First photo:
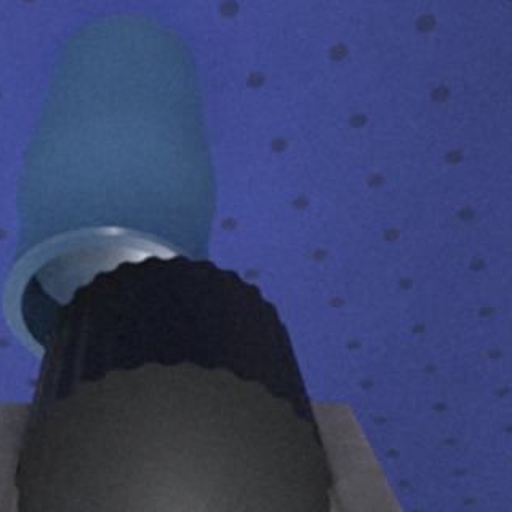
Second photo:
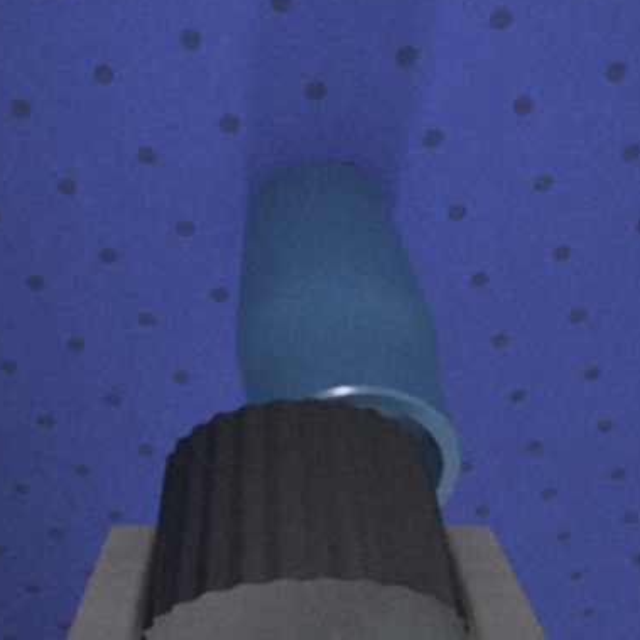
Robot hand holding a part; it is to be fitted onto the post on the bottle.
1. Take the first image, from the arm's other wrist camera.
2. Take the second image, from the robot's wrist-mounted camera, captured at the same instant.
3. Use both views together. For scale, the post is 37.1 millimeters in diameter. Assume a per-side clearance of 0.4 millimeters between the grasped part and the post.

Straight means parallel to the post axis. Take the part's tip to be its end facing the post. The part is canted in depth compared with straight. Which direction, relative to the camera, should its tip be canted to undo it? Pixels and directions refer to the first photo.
Toward the camera

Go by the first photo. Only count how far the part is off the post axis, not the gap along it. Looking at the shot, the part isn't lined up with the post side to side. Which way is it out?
Right

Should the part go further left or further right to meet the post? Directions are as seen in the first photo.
left

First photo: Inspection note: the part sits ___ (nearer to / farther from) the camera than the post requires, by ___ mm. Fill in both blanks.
Farther from, 5.8 mm
